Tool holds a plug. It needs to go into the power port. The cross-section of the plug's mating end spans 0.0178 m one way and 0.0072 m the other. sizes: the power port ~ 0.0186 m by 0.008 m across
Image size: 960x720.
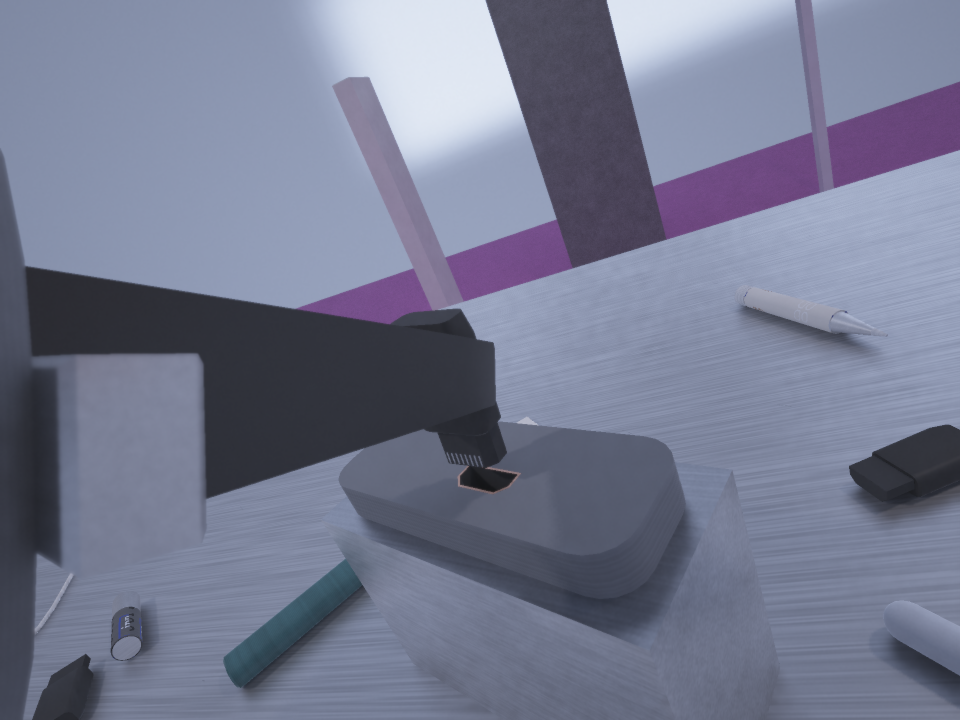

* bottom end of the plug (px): (474, 458)
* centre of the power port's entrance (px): (484, 479)
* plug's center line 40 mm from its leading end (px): (427, 326)
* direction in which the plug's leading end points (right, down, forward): [0.28, 0.88, 0.37]
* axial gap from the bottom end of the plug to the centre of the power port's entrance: 7.7 mm
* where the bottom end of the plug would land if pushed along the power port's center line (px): (484, 479)
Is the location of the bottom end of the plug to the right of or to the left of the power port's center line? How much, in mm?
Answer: left, 0.2 mm
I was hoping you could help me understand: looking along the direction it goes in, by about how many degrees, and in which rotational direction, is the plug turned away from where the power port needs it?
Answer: 7° counterclockwise
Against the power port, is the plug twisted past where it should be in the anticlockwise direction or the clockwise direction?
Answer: anticlockwise
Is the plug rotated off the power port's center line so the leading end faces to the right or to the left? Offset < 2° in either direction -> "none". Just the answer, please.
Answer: left
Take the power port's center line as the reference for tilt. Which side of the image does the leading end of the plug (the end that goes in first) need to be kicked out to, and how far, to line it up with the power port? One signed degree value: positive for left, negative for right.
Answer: -5°
